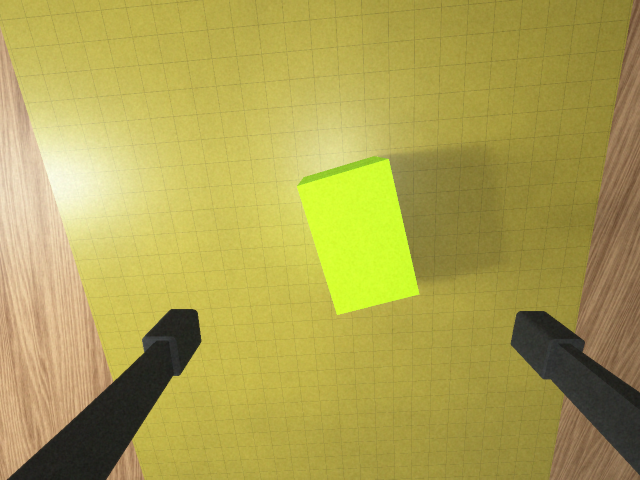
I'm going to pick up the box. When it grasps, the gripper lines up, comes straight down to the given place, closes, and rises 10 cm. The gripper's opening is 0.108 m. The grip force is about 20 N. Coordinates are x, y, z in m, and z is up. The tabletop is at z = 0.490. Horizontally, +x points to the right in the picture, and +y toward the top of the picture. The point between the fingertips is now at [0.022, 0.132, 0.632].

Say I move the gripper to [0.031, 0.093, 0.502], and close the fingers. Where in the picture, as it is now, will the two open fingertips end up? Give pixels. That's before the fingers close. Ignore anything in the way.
[280, 279] and [419, 280]

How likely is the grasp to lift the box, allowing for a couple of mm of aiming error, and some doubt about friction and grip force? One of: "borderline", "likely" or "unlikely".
unlikely

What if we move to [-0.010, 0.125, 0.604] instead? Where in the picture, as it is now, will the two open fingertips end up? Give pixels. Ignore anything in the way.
[152, 305] and [398, 307]

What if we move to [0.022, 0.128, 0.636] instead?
[196, 345] and [518, 347]
